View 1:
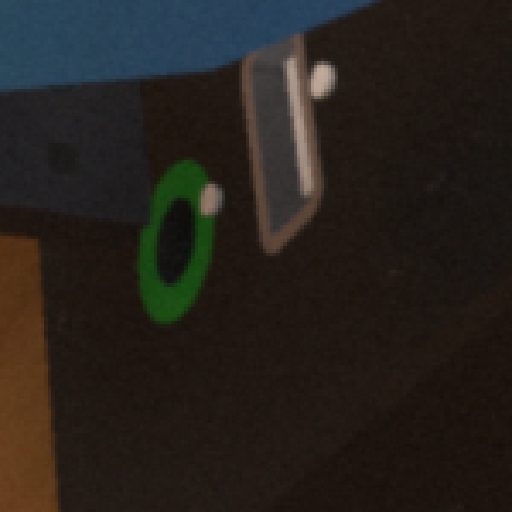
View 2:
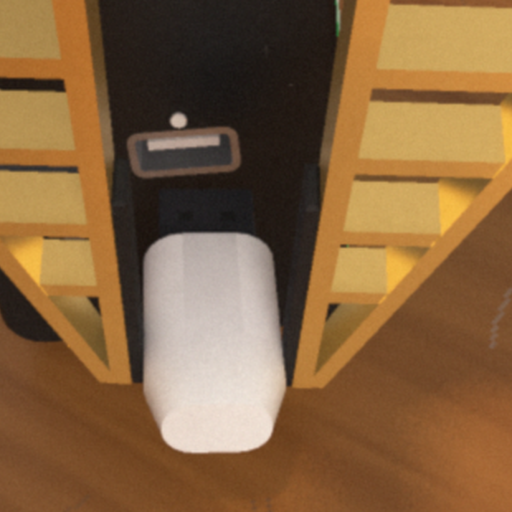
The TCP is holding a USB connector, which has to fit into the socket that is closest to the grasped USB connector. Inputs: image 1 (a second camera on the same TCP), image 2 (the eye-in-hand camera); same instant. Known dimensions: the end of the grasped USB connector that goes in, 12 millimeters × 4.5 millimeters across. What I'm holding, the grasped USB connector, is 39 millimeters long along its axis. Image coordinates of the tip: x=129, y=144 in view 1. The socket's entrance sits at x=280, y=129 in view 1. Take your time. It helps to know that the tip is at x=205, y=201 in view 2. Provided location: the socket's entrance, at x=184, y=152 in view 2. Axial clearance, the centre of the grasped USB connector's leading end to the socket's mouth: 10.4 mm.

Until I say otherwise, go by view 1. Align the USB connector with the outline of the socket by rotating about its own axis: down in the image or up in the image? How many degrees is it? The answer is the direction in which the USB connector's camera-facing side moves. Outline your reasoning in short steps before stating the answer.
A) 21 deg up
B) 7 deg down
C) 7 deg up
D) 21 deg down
Across its tip, its midline runs from x=121, y=52 to x=136, y=237
Matched to the socket, that would run from x=115, y=59 to x=142, y=232
So it's rolled about 7° down in the image
Answer: C
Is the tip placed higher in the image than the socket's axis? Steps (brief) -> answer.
Tip at x=129, y=144, socket at x=280, y=129
Gap along the axis ≈ 10.4 mm
Pushed straight in, it lands at x=286, y=171
Its miss has a component of 41.0 px down in the image
Scale that way ≈ 16.54 px/mm
Offset = 41.0 / 16.54 = 2.5 mm
Answer: no
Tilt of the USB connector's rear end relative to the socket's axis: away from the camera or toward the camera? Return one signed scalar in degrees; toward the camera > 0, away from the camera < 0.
3
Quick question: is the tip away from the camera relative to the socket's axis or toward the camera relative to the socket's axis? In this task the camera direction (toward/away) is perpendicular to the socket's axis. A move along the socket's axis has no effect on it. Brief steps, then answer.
View 1: tip at x=129, y=144, socket at x=280, y=129
View 2: tip at x=205, y=201, socket at x=184, y=152
Let g be the gap along the axis, d the offset away from view 1's camera, and s the offset downward in view 1
s ≈ 2.5 mm
In view 1 it looks 8.5 mm out along the axis: 0.89 g + 0.45 d = 8.5
In view 2 it looks 3.0 mm across the axis (right is positive): -0.44 d + 0.9 s = 3.0
Solving: g = 10.4 mm, d = -1.7 mm
Answer: toward
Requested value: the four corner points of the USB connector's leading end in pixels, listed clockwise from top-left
x=104, y=68, x=139, y=36, x=155, y=223, x=118, y=251
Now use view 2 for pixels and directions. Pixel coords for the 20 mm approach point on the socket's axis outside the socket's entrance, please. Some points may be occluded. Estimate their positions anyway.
x=179, y=254
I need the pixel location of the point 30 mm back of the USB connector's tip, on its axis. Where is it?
x=214, y=368
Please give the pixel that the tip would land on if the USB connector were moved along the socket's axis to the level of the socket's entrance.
x=206, y=150
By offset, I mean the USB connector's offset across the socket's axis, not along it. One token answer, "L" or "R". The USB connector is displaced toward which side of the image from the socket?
R
